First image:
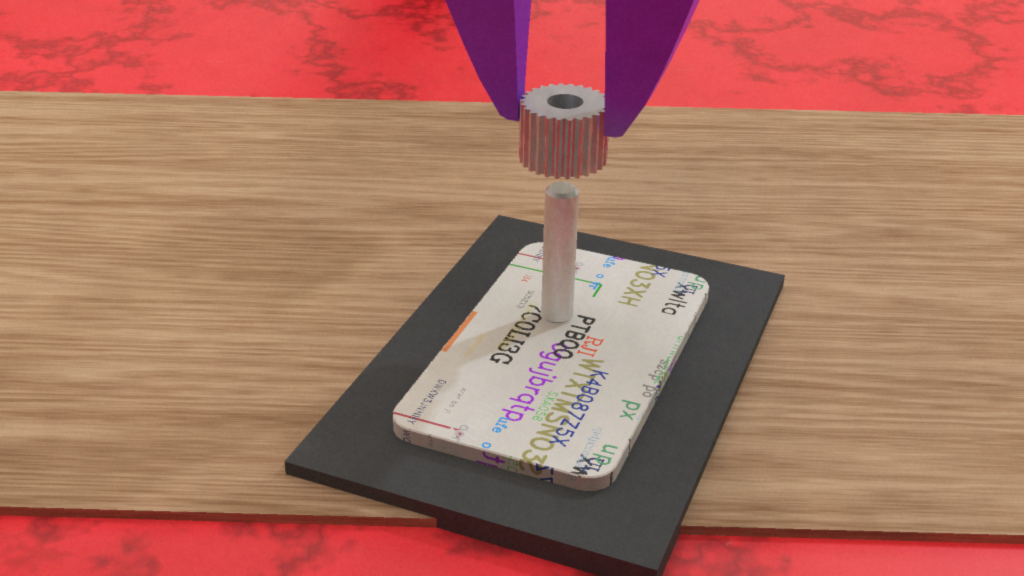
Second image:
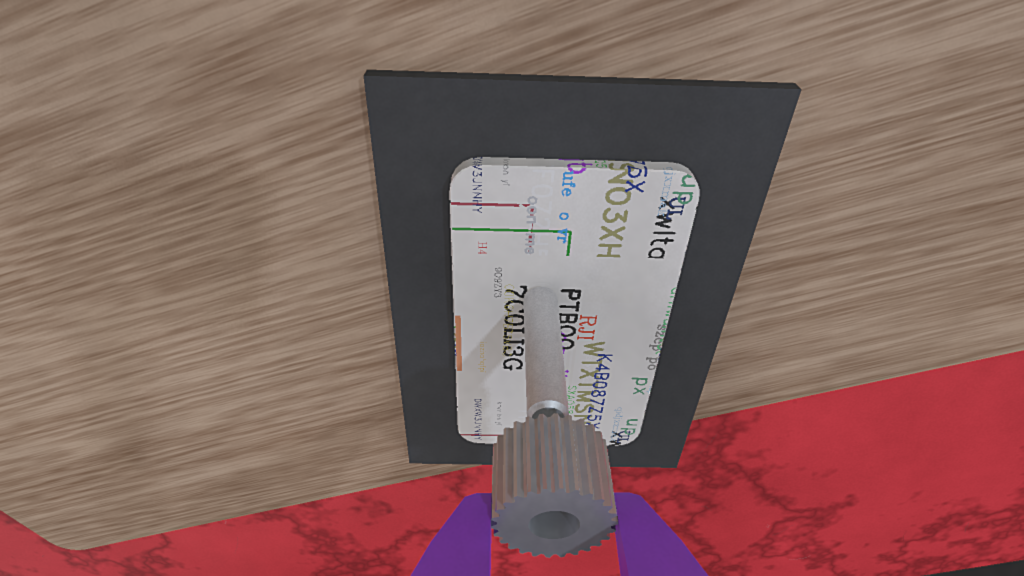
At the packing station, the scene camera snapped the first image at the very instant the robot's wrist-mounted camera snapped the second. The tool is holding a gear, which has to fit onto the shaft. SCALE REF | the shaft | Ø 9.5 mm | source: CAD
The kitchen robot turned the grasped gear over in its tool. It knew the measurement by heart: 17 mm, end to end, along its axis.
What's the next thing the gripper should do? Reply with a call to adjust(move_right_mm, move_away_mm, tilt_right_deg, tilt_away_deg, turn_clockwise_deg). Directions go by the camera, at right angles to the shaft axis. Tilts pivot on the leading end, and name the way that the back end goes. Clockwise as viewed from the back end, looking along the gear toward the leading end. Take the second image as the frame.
adjust(0.1, 0.1, 0, 0, 0)
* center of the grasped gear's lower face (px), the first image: (563, 159)
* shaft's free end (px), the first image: (562, 187)
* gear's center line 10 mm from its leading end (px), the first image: (564, 125)
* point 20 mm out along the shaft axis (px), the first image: (564, 121)
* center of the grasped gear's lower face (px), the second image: (549, 450)
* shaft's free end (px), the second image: (548, 418)
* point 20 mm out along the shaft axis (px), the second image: (553, 497)
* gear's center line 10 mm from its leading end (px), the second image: (552, 492)
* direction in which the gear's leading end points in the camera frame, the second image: [0.00, -0.62, 0.79]
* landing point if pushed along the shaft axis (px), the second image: (547, 418)
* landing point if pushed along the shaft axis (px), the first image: (561, 187)
